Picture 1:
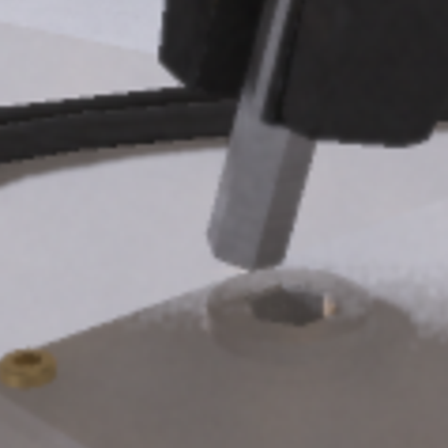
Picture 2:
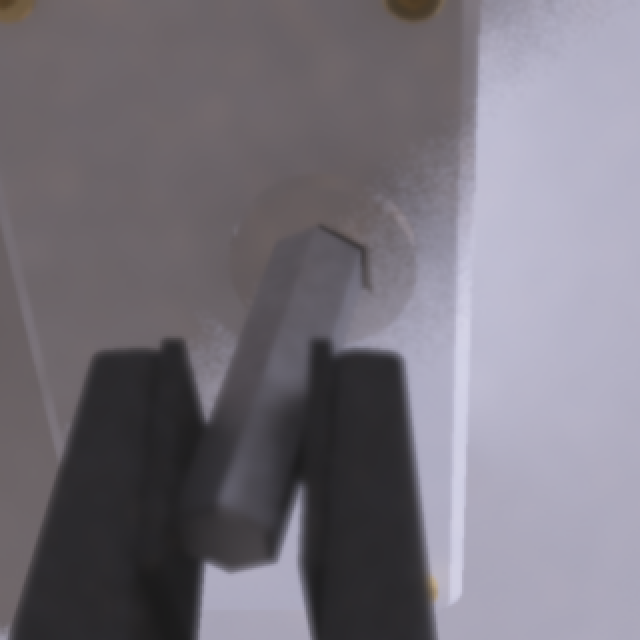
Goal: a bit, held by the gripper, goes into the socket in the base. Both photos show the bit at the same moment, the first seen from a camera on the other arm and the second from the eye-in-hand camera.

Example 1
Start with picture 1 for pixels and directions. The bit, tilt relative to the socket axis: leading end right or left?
Left

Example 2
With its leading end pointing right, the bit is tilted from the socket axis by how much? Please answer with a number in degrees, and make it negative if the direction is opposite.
-13

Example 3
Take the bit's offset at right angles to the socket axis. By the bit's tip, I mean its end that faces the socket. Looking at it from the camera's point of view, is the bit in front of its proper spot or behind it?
front

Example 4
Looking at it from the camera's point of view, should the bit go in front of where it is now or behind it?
behind
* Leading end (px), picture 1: (243, 253)
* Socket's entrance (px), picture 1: (291, 304)
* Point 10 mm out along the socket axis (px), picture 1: (292, 216)
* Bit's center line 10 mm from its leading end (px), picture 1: (267, 165)
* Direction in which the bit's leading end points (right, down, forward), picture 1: [-0.33, 0.85, 0.41]
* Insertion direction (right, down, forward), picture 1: [-0.11, 0.90, 0.43]
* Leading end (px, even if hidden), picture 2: (320, 260)
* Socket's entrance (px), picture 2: (323, 270)
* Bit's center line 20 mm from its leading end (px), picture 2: (261, 435)
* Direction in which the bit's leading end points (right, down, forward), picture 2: [0.18, -0.76, 0.63]
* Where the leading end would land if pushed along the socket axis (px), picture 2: (325, 213)
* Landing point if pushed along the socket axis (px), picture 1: (243, 319)
